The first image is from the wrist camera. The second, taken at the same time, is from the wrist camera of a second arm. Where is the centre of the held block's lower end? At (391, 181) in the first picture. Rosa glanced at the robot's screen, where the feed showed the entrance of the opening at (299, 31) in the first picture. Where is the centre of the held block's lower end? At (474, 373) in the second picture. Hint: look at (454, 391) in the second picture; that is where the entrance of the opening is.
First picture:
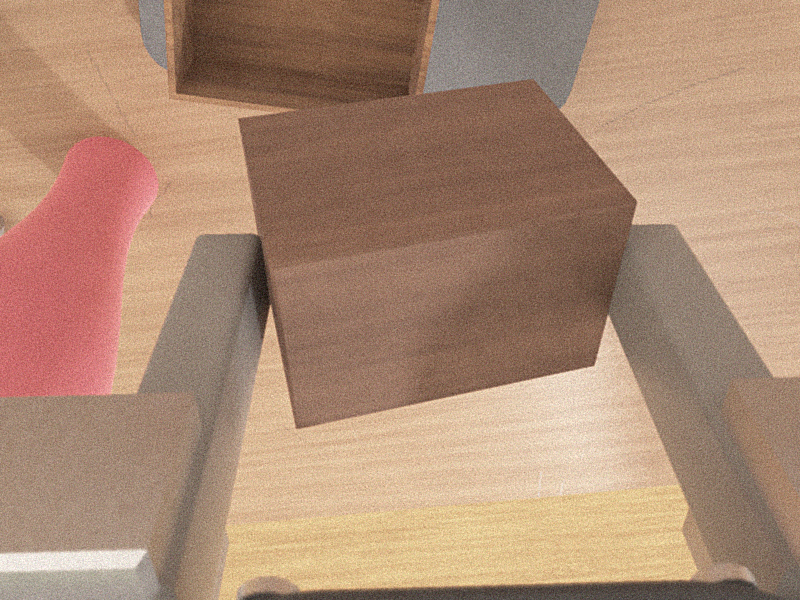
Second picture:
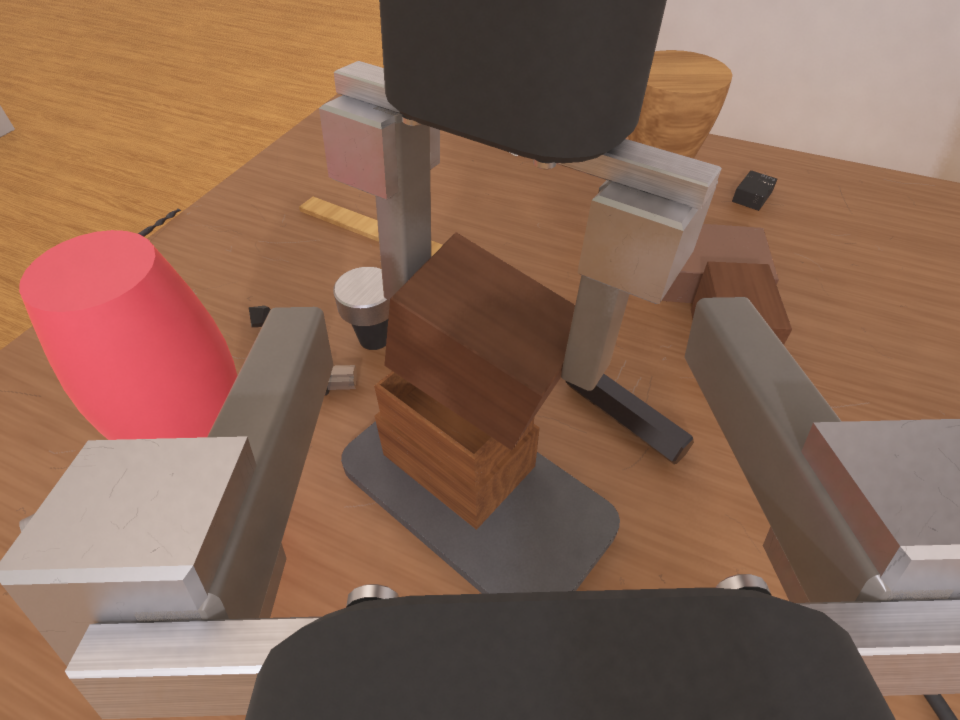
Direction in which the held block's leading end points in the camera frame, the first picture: [-0.26, -0.66, 0.71]
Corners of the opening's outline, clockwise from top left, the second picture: (379, 384), (437, 337), (530, 398), (473, 454)
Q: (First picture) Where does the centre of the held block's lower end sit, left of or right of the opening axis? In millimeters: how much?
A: Right, 21.1 mm
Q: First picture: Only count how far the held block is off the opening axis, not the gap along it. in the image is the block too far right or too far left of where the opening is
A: too far right
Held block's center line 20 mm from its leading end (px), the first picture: (421, 246)
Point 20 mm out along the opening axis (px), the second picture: (452, 359)
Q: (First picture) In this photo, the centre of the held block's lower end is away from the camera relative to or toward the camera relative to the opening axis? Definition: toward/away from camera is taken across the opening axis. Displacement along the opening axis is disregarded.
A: Away
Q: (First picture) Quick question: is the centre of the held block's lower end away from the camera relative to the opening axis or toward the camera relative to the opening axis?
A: Away
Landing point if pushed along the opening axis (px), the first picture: (391, 92)
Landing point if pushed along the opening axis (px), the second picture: (475, 434)
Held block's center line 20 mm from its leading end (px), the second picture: (484, 342)
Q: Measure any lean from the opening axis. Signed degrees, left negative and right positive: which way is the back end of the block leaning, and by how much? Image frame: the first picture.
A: +15°
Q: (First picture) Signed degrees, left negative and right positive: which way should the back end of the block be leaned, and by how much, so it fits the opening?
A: -15°
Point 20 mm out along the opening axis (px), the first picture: (290, 70)
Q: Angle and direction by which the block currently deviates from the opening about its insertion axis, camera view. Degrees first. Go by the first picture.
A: 9° counterclockwise
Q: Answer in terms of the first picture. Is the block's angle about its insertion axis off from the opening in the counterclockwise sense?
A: Yes.
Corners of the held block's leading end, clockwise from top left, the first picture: (240, 119), (529, 80), (511, 230), (266, 272)
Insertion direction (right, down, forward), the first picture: [-0.01, -0.65, 0.76]
